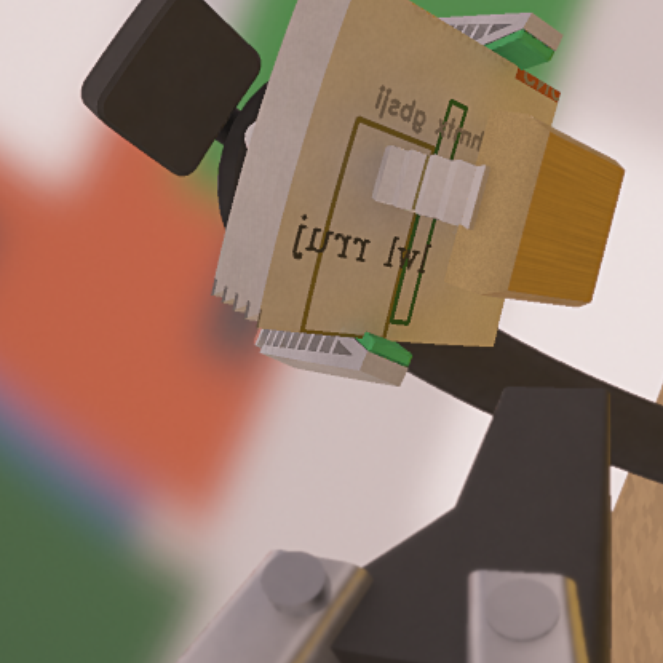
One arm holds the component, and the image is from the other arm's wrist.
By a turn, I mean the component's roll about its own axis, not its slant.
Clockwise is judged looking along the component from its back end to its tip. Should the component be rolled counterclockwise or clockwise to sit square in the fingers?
Counterclockwise
